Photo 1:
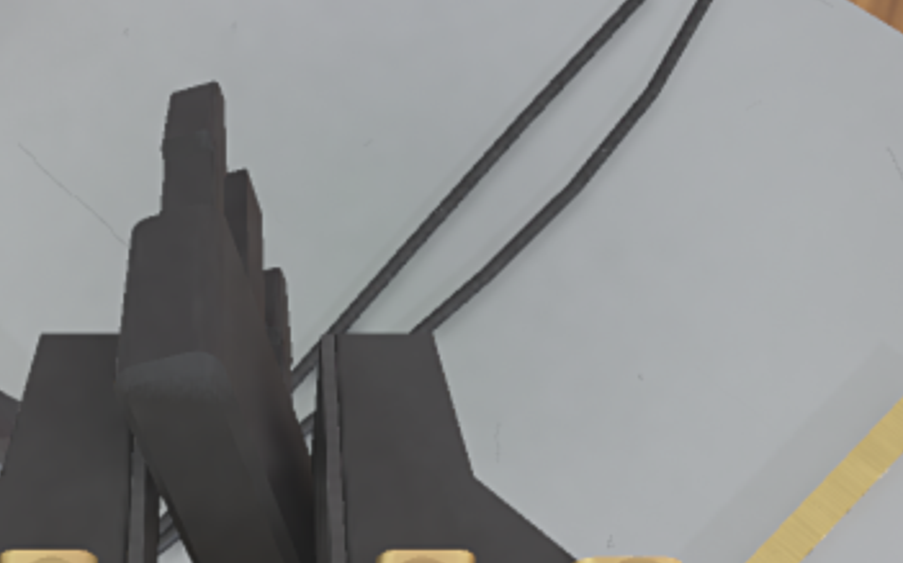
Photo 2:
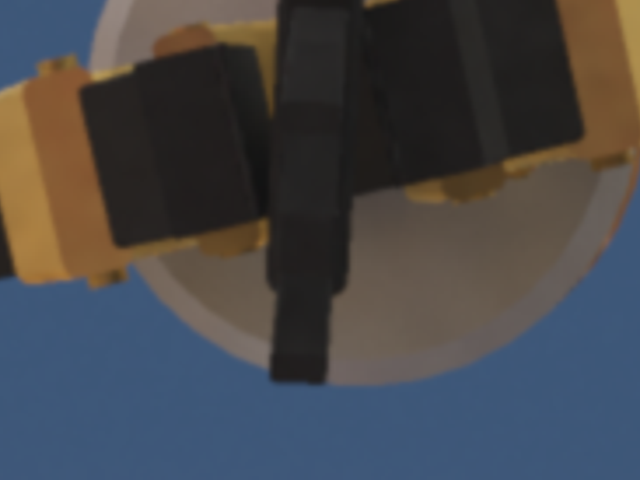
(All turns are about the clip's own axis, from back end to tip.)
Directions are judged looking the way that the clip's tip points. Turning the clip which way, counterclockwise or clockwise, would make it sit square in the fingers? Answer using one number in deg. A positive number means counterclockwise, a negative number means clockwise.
-17

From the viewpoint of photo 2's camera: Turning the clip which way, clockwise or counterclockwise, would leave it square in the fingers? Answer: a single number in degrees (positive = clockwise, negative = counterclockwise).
-17
